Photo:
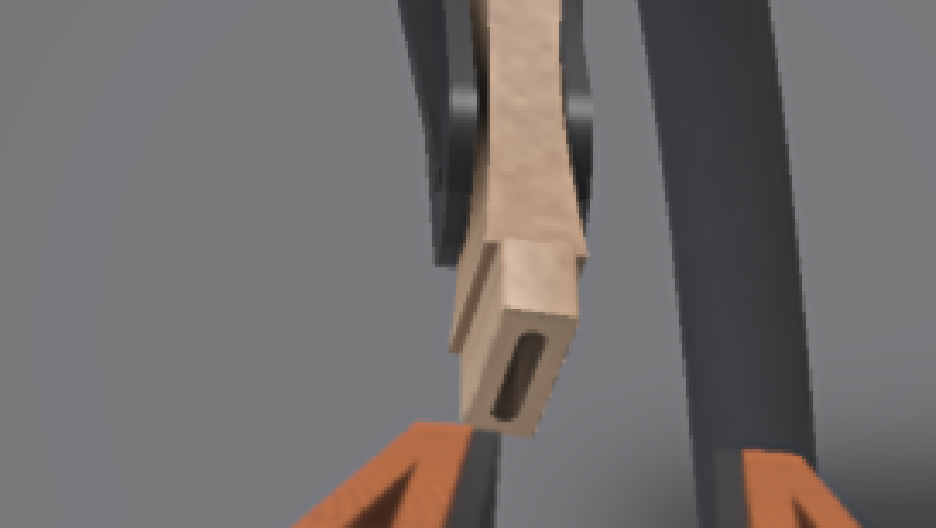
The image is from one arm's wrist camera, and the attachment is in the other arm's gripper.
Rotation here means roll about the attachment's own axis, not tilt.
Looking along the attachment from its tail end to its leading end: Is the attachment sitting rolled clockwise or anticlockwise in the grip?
Anticlockwise
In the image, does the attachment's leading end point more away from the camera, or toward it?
Toward
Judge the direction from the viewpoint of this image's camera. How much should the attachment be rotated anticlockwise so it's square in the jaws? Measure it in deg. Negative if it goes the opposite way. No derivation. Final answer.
6.9
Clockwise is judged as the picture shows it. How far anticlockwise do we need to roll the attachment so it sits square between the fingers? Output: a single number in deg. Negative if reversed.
6.9
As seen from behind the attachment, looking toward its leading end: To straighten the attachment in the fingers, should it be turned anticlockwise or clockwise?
Clockwise
